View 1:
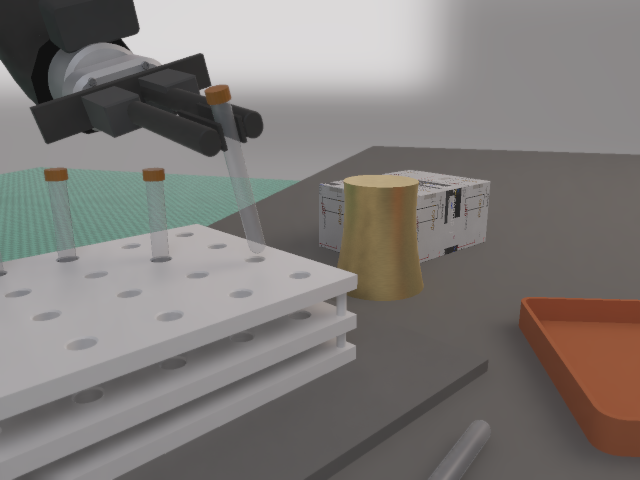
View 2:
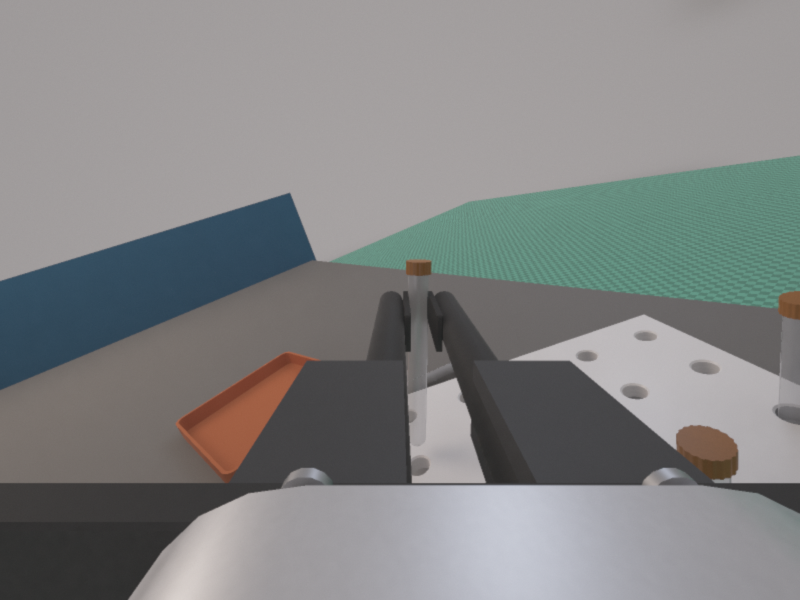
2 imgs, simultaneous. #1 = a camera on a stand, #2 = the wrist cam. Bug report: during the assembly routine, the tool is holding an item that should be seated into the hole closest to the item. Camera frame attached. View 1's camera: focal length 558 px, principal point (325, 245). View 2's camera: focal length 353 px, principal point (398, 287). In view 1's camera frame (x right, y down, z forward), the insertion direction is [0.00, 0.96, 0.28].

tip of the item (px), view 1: (258, 251)
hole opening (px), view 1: (254, 259)
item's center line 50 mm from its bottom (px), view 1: (236, 165)
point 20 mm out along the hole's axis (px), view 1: (253, 223)
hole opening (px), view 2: (418, 465)
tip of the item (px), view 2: (416, 444)
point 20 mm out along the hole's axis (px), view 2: (406, 431)
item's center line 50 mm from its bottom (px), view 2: (417, 344)
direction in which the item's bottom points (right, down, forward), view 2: [0.00, 0.98, 0.20]
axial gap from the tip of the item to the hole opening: 6 mm
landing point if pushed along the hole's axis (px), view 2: (420, 453)
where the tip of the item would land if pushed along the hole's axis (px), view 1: (259, 262)

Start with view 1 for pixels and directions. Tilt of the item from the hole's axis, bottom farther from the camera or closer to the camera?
farther

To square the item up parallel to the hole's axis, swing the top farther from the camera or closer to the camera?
farther

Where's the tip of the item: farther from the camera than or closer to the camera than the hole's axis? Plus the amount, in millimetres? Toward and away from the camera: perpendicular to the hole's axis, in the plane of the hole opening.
closer, 6 mm

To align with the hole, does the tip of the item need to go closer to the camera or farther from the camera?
farther

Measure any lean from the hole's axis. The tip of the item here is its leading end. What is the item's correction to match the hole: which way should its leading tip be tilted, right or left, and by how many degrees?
Left, 11 degrees

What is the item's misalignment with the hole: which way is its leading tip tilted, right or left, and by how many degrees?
Right, 11 degrees
